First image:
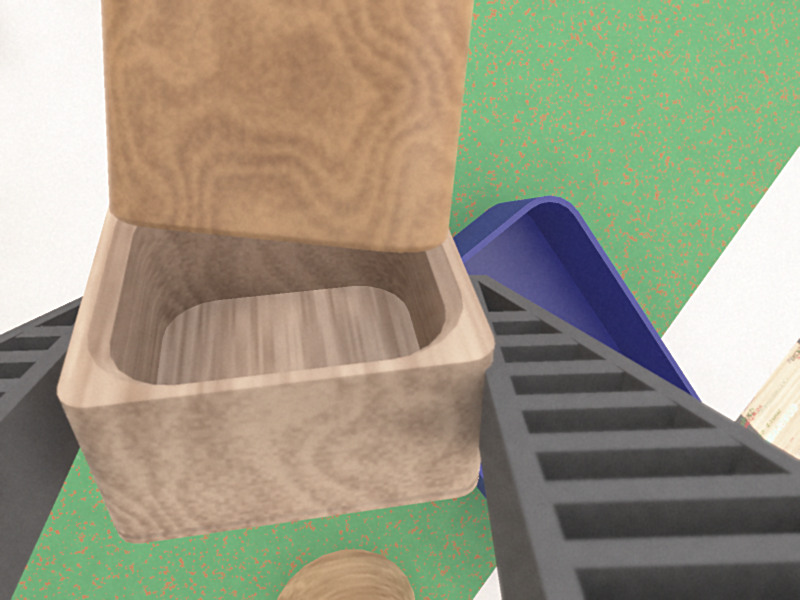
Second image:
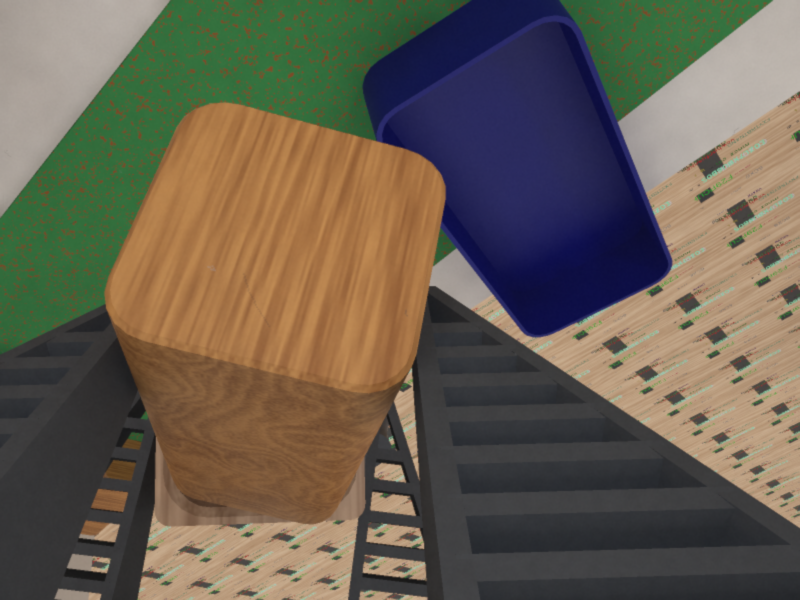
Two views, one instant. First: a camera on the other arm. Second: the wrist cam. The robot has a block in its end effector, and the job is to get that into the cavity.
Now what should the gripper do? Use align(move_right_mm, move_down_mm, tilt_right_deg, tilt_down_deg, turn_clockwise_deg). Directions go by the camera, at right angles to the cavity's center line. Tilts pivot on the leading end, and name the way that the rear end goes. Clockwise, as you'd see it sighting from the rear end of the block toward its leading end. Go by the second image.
align(-3.8, -2.7, -8, 20, -15)

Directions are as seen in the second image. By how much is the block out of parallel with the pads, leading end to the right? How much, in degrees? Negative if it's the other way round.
-10

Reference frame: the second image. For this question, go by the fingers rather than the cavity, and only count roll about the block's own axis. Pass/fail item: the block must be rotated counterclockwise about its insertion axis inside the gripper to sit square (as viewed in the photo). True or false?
True

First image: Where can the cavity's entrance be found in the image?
(276, 255)

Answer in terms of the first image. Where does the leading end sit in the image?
(300, 207)

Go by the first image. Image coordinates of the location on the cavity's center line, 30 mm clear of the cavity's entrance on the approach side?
(247, 29)

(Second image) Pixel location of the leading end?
(271, 430)

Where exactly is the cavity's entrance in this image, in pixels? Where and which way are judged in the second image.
(260, 417)

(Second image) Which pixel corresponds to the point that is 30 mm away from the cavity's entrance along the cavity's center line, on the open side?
(239, 421)

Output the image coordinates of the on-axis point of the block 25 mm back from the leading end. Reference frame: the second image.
(275, 391)

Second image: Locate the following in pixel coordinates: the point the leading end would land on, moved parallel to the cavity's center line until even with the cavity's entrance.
(276, 428)

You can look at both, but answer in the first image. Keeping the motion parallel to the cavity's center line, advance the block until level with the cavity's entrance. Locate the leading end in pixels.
(306, 264)
